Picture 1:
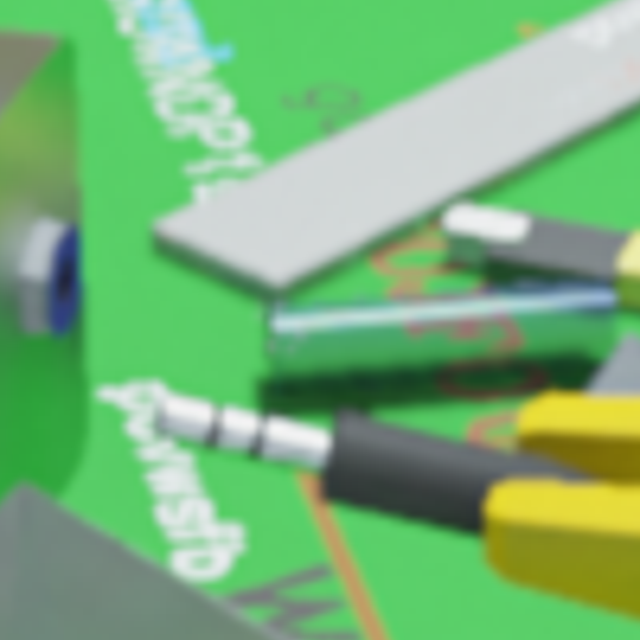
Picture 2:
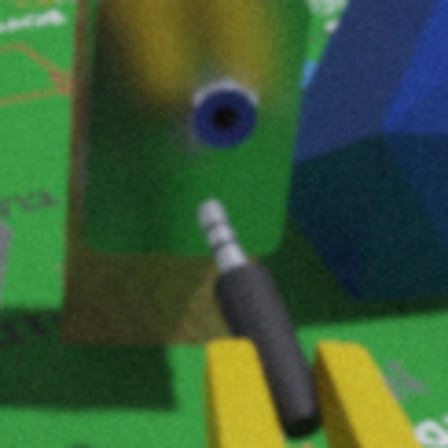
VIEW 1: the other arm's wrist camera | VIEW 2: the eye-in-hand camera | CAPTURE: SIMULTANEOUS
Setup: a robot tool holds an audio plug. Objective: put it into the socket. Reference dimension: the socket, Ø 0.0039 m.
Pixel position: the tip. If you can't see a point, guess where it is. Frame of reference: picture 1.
[155, 415]

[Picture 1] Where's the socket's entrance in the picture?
[65, 280]

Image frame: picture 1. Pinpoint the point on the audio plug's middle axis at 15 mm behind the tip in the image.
[340, 459]

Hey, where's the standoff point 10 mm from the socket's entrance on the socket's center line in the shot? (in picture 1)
[189, 297]

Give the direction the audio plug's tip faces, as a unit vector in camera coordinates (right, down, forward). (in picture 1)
[-0.97, -0.23, -0.06]

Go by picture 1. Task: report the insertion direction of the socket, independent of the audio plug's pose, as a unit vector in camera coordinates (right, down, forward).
[-0.95, -0.16, 0.26]

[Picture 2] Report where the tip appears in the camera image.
[208, 209]

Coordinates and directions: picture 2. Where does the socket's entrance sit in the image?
[224, 118]

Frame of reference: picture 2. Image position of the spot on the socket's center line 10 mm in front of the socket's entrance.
[234, 151]

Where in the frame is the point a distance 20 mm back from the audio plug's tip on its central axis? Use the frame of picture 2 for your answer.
[255, 317]

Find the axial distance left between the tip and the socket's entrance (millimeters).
7.8

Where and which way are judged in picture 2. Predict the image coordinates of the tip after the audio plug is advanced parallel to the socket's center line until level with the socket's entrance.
[202, 182]

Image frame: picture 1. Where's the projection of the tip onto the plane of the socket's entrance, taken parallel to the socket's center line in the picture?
[60, 401]

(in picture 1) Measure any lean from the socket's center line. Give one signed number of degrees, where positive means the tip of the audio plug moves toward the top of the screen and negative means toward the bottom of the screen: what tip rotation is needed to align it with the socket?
-5

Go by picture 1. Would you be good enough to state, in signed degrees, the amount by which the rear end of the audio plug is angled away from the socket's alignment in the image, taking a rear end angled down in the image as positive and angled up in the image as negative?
+5°

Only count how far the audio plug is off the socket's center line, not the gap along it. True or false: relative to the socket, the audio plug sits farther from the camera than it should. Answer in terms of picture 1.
True

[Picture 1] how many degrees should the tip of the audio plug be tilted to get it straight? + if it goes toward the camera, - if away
-18°

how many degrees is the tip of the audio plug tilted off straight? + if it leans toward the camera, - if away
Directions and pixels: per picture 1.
+18°

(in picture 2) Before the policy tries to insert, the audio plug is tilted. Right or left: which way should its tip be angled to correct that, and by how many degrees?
Right, 7 degrees

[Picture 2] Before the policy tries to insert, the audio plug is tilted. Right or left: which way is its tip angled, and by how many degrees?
Left, 7 degrees

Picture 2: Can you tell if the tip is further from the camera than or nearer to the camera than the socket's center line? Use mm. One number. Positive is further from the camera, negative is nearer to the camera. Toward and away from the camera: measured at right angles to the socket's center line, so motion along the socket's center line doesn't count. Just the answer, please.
8.4
